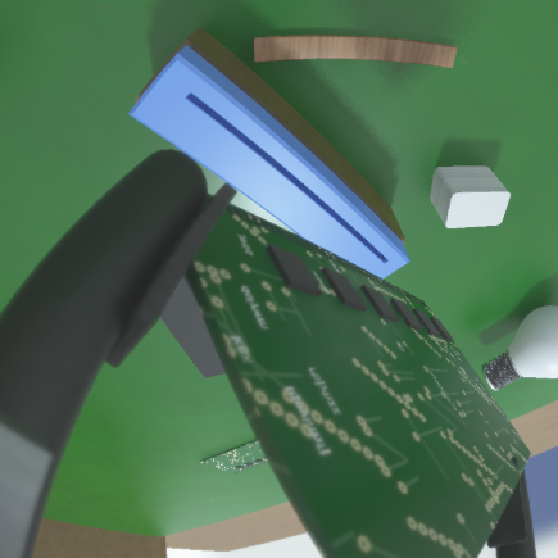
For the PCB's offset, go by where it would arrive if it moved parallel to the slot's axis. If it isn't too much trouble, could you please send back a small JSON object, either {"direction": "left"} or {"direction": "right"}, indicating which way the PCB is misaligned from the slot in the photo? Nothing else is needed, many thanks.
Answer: {"direction": "right"}
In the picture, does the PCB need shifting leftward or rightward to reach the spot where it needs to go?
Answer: It needs shifting leftward.
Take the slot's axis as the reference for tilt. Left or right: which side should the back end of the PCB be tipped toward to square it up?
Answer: Left
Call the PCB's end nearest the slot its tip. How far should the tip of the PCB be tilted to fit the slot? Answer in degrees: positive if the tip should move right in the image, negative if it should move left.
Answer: +17°
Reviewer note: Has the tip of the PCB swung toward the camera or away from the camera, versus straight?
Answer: The tip has swung 11° toward the camera.
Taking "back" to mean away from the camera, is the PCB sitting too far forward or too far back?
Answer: too far forward
